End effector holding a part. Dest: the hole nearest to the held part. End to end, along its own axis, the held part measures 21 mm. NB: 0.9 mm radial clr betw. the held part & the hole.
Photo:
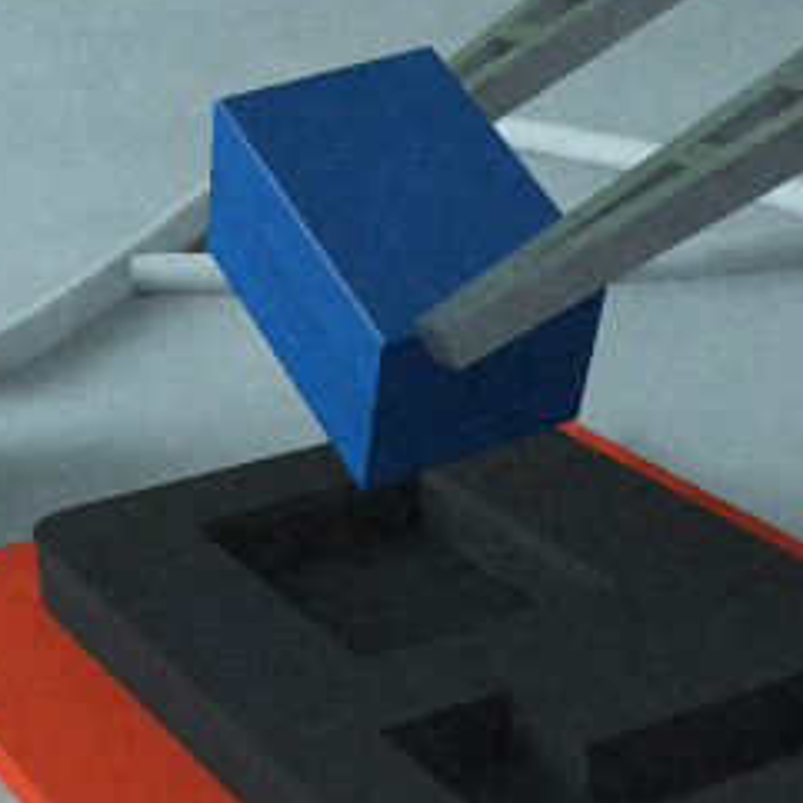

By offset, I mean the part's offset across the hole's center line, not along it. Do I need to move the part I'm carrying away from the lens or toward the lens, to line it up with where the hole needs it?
I need to move it toward the lens.
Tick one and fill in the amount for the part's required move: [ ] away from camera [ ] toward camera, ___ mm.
Toward camera, 5 mm
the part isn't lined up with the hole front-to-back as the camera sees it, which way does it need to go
forward, toward the camera
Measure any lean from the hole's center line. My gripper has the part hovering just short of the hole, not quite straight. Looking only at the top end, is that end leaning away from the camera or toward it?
Toward the camera.
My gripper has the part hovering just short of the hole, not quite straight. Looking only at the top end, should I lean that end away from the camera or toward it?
Away from the camera.
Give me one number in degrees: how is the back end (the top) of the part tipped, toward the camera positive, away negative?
+28°
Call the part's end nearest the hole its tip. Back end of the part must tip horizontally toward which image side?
Left
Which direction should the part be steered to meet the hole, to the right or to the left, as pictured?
It should be steered to the left.
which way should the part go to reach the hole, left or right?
left
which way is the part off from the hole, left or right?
right
